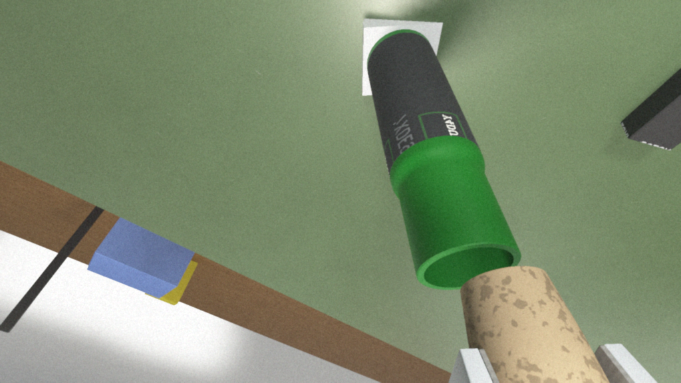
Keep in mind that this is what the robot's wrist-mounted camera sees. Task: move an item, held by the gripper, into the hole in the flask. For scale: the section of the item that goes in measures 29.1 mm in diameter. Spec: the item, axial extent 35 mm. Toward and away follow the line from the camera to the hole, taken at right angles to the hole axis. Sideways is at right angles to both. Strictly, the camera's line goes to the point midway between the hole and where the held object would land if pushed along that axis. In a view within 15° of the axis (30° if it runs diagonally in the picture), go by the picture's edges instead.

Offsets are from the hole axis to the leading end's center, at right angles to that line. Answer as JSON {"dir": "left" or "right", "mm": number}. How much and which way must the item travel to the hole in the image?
{"dir": "left", "mm": 8.4}
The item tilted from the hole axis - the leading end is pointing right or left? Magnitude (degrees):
Right, 1°
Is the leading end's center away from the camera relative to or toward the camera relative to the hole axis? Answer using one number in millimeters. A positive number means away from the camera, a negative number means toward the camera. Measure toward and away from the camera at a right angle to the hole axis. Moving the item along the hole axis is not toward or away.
-4.3
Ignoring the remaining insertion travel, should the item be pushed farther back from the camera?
Yes.
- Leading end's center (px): (502, 285)
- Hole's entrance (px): (467, 269)
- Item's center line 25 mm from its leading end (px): (535, 376)
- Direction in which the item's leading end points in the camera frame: [-0.04, -0.78, 0.63]
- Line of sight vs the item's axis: 70°
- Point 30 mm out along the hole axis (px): (499, 366)
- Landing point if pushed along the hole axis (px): (491, 257)
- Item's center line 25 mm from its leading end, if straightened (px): (537, 376)
